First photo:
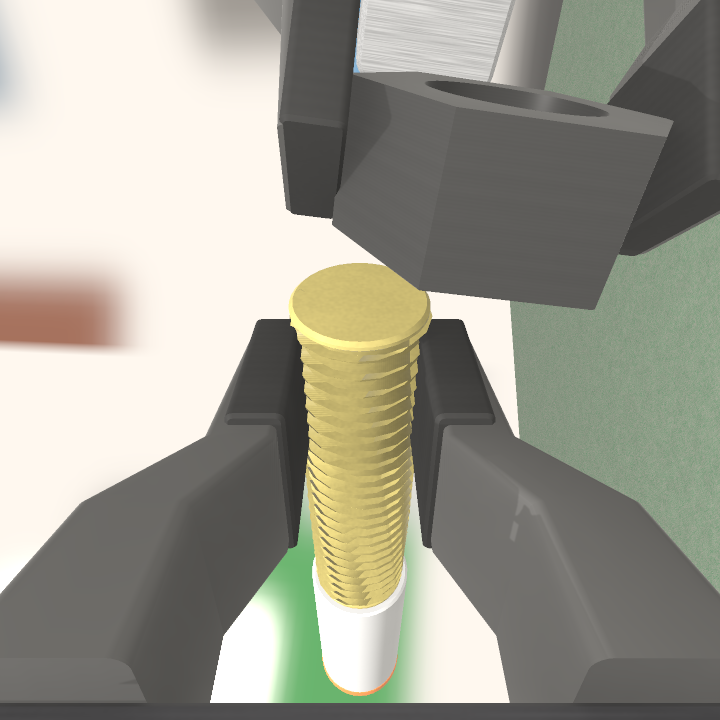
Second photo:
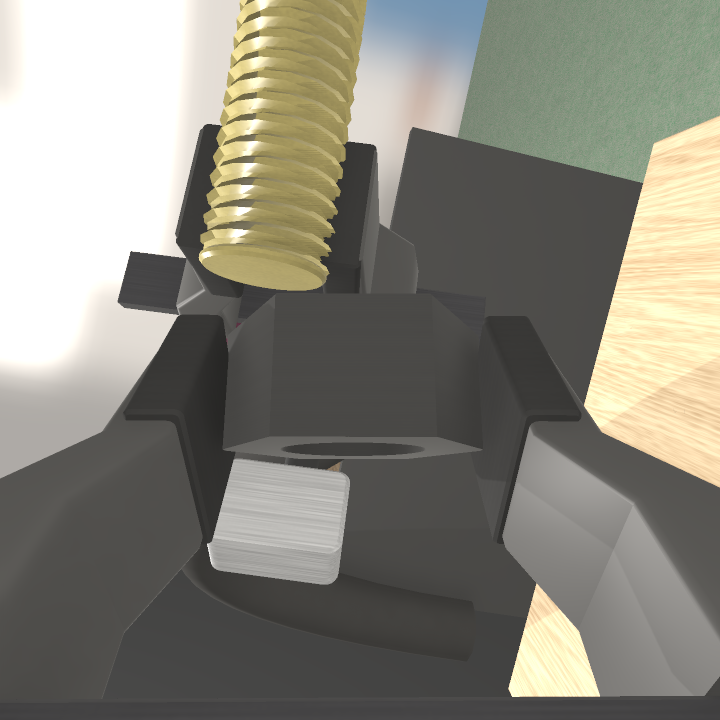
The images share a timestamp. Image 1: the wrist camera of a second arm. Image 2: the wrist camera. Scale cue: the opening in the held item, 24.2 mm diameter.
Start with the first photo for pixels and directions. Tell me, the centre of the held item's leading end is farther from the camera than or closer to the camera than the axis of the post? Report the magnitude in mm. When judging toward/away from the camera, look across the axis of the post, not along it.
3.8 mm farther
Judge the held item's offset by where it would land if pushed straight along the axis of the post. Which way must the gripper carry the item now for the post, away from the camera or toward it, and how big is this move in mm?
Toward the camera, 3.8 mm.
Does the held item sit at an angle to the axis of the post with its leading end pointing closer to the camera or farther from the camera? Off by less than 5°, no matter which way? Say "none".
closer
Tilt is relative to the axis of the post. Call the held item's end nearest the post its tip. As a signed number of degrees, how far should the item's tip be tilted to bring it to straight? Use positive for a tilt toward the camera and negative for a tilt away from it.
-10°
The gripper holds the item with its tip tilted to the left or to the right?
The tip is tilted to the left.
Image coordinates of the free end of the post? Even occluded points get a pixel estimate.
(359, 298)
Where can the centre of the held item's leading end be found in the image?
(476, 244)
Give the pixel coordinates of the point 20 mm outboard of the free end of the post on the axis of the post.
(359, 178)
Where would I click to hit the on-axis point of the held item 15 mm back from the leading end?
(503, 140)
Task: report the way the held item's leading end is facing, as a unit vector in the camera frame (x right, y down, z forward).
[-0.13, 0.83, 0.54]
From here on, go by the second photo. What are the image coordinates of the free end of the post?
(263, 274)
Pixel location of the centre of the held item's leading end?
(353, 333)
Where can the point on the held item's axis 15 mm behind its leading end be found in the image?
(353, 418)
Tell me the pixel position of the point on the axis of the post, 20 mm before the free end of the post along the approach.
(246, 383)
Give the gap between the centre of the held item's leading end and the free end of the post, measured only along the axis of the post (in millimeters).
9.0
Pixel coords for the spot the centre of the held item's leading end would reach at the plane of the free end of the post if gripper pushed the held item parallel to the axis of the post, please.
(360, 284)
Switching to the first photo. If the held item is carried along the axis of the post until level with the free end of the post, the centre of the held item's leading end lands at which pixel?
(468, 292)
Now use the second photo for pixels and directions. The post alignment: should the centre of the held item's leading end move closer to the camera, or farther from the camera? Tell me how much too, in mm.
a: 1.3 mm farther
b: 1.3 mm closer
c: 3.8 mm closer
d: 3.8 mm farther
d
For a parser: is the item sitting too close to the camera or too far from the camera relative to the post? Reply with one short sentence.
It is too close to the camera.
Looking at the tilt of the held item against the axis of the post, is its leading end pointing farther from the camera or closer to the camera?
farther
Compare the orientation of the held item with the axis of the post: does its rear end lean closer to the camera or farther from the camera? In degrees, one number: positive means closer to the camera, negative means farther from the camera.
10
